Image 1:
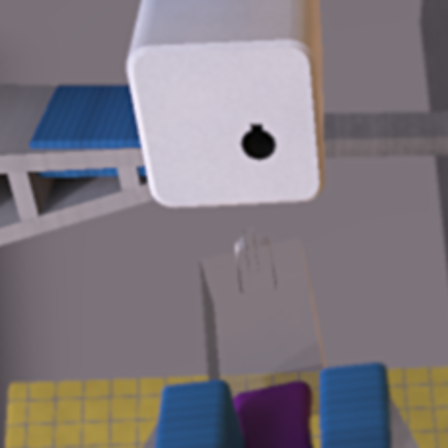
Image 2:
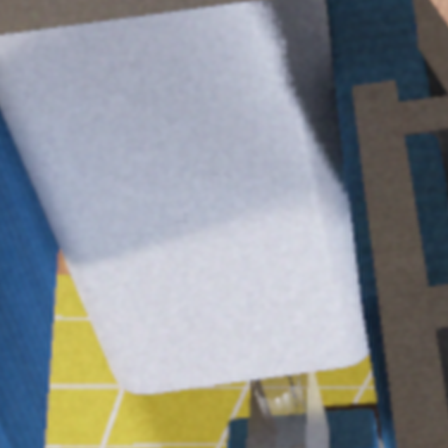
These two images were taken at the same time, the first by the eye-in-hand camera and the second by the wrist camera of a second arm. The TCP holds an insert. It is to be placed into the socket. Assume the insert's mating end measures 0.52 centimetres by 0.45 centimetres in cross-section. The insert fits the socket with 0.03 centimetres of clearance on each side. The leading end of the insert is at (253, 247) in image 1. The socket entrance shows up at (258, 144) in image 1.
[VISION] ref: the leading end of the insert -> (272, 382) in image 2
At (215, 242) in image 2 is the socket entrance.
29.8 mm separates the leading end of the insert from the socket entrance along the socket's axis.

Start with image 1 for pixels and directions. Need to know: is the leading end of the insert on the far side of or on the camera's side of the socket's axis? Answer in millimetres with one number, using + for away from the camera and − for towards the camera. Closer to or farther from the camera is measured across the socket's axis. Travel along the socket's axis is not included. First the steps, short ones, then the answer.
Image 1: leading end at (253, 247), socket at (258, 144)
Image 2: leading end at (272, 382), socket at (215, 242)
Let g be the gap along the axis, d the offset away from image 1's camera, and s the offset to the right in image 1
s ≈ 0.1 mm
In image 1 it looks 12.7 mm out along the axis: 0.48 g + 0.88 d = 12.7
In image 2 it looks 17.6 mm out along the axis: 0.59 g - 0.03 d - 0.81 s = 17.6
Solving: g = 29.9 mm, d = -1.9 mm
=> -1.9
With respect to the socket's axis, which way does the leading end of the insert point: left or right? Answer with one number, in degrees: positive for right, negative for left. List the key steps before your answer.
Leading end at (253, 247)
30 mm back along its center line: (272, 398)
If it were straight, that would be at (244, 401)
The difference has a component of 27.9 px right
At about 9.25 px/mm, that's 27.9 / 9.25 = 3.0 mm
Its tail end leans asin(3.0 / 30) = 6° that way, so its leading end points left
=> -6
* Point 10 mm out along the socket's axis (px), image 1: (256, 180)
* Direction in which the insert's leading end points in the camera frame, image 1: [-0.17, -0.68, 0.71]
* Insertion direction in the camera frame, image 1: [-0.07, -0.69, 0.72]
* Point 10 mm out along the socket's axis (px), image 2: (230, 295)
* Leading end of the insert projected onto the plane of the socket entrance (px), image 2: (233, 237)
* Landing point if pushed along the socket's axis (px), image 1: (259, 132)
